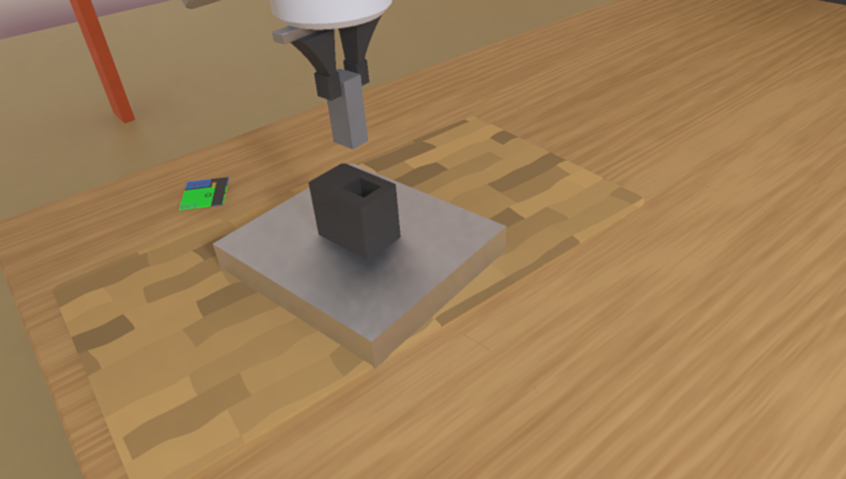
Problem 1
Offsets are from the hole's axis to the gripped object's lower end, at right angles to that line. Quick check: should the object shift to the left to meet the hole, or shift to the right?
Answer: It should shift to the right.
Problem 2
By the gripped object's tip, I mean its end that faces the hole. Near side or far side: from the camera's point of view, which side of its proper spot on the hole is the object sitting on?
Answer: Far side
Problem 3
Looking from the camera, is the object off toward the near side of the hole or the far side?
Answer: Far side
